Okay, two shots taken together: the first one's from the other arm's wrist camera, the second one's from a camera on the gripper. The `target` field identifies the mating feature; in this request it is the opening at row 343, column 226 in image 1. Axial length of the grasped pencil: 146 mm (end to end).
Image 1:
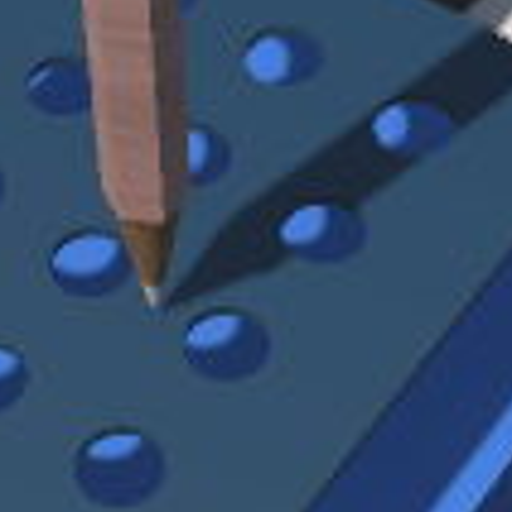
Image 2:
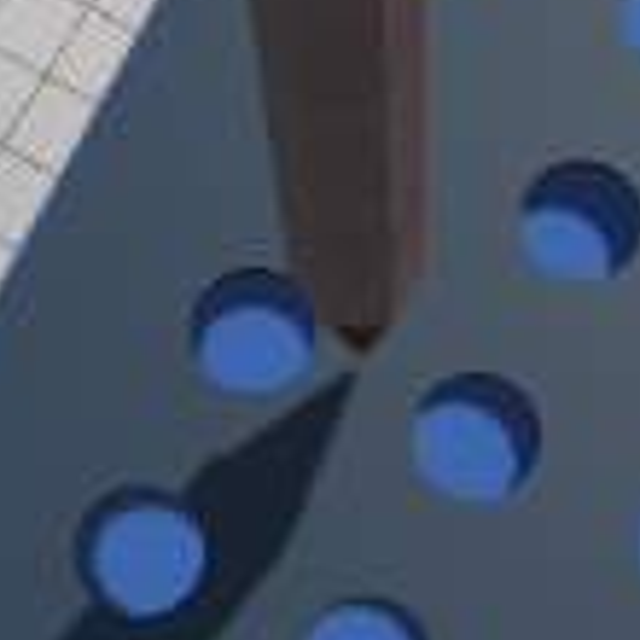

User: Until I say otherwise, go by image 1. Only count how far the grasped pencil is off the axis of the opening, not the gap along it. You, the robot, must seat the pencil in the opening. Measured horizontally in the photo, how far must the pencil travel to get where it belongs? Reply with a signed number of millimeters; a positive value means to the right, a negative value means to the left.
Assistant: +7.1 mm

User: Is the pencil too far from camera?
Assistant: Yes

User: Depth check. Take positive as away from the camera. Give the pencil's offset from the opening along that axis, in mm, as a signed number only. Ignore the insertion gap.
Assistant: +4.1

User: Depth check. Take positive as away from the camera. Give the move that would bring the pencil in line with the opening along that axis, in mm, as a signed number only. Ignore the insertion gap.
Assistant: -4.1
